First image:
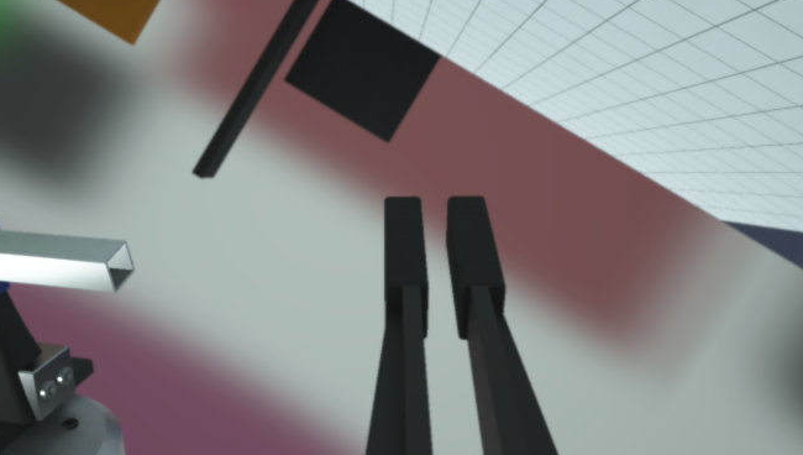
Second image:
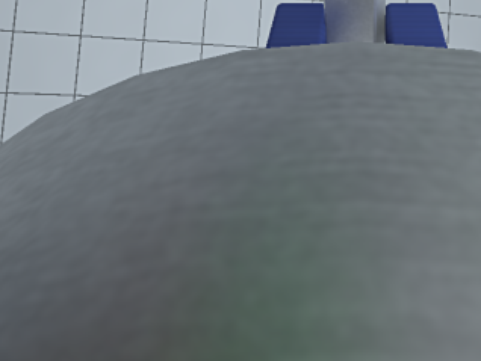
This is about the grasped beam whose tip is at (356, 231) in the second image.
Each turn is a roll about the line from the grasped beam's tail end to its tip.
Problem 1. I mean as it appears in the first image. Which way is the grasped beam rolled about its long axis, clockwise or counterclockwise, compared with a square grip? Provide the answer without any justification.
counterclockwise
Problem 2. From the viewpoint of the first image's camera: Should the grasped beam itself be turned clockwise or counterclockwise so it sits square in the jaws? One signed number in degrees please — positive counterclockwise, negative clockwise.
-14
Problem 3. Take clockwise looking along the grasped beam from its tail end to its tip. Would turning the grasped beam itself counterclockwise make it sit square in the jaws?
yes
